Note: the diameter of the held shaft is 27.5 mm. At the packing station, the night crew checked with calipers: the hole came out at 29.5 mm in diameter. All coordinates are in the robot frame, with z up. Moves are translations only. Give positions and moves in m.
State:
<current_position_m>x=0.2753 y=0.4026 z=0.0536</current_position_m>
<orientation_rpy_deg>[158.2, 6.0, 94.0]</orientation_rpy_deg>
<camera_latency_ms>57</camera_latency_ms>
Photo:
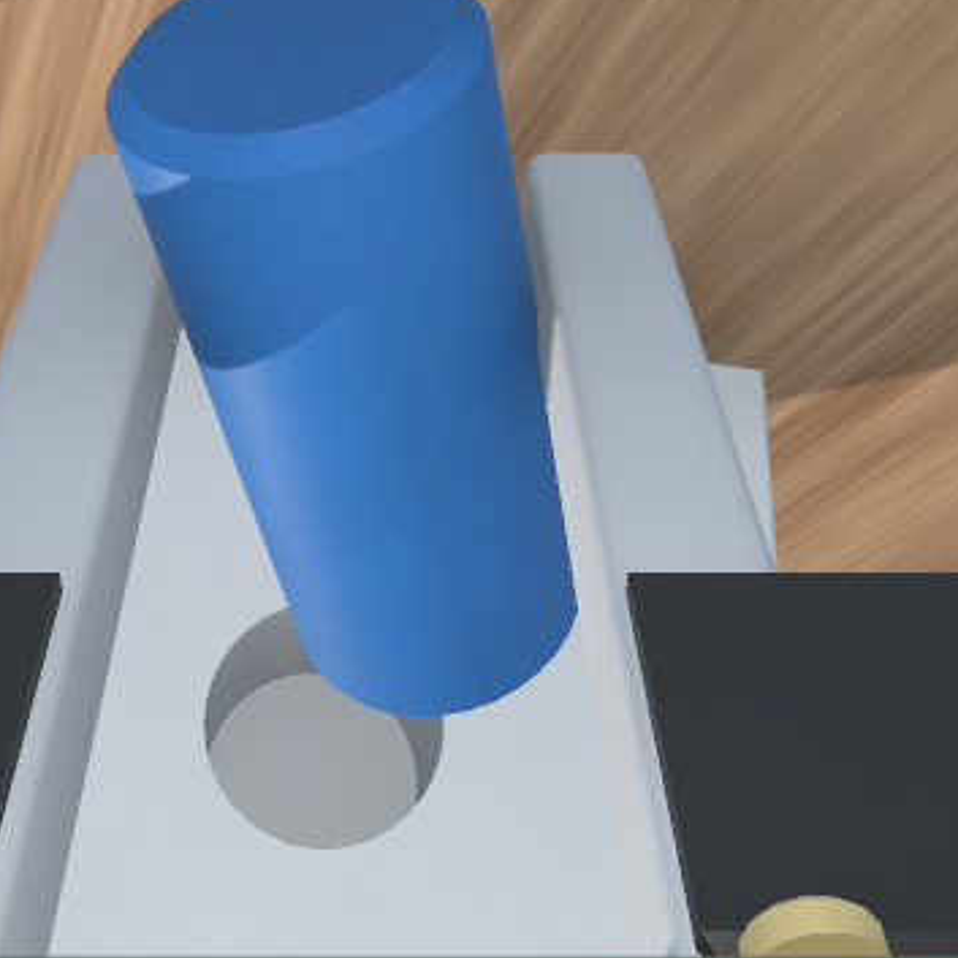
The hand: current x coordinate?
0.2753
